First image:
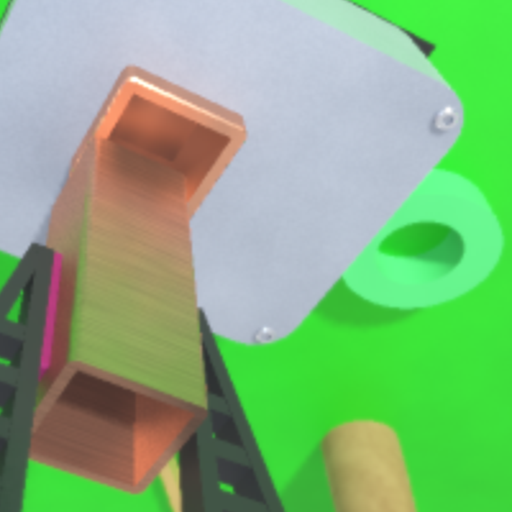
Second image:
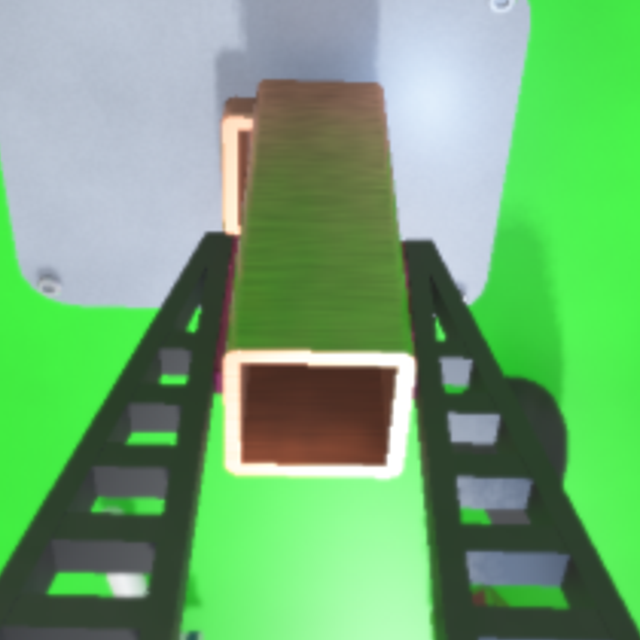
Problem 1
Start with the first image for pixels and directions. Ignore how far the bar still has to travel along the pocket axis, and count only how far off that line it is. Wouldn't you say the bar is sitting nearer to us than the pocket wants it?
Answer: No
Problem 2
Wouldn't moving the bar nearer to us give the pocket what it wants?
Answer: Yes
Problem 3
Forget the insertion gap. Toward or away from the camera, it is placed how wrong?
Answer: Too far away from the camera
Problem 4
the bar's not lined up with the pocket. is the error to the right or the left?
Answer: to the left
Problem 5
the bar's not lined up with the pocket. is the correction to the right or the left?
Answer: to the right
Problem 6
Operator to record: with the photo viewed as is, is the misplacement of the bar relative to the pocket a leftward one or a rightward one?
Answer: Leftward
